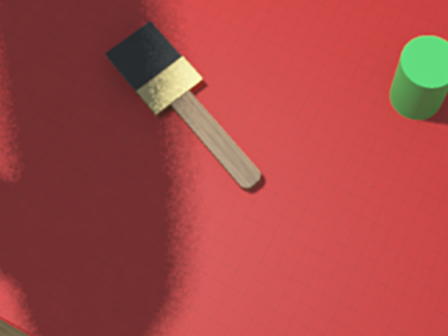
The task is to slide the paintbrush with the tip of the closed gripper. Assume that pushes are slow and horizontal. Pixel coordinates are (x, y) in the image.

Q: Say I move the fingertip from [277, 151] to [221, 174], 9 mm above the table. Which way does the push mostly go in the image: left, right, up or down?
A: left

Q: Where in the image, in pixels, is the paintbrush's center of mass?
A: [177, 95]

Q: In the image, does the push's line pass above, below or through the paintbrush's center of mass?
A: Below it

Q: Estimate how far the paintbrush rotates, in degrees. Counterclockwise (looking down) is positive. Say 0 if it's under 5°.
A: -15
